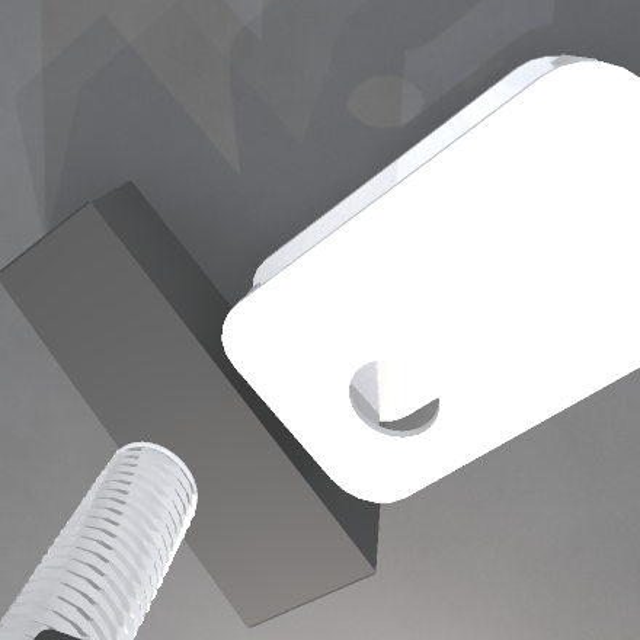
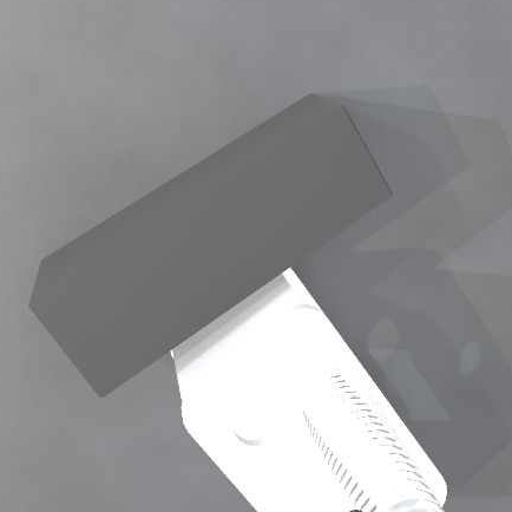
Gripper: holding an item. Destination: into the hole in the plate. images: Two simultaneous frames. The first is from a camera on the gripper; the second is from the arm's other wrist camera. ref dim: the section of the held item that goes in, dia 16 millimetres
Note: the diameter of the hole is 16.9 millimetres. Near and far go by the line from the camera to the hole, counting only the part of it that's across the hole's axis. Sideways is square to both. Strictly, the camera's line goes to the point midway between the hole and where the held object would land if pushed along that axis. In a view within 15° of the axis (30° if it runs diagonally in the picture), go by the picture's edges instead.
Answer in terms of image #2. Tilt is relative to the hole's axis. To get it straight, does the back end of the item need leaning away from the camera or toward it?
Away from the camera
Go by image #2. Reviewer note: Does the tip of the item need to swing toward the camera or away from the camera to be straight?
The tip needs to swing 5° toward the camera.
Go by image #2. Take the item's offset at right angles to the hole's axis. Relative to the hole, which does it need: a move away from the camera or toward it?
away
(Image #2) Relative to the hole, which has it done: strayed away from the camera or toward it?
toward
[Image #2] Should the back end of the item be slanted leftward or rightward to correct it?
It should be slanted rightward.
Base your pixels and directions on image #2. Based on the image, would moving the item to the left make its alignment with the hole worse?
No
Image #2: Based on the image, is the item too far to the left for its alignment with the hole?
No
